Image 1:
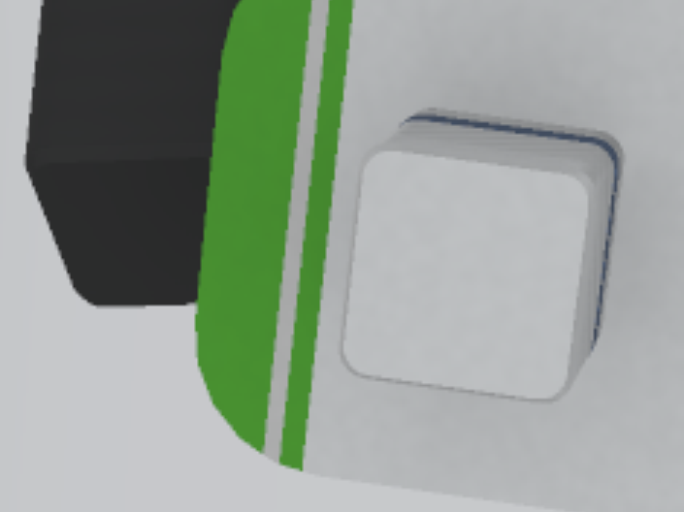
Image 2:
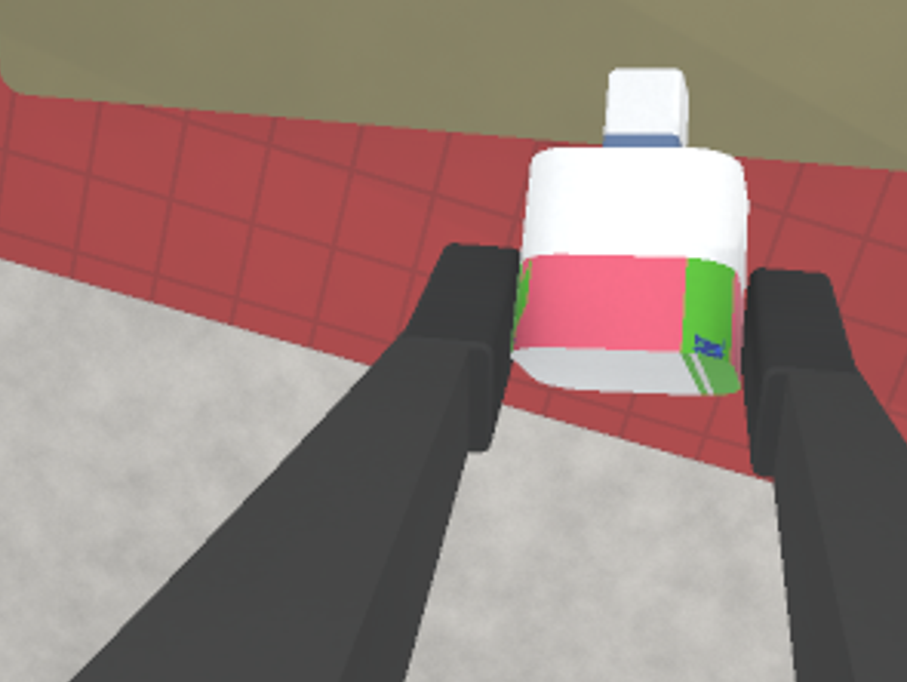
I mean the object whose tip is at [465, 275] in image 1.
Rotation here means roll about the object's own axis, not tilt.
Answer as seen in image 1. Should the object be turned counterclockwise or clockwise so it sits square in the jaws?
counterclockwise

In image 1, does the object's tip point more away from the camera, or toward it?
toward
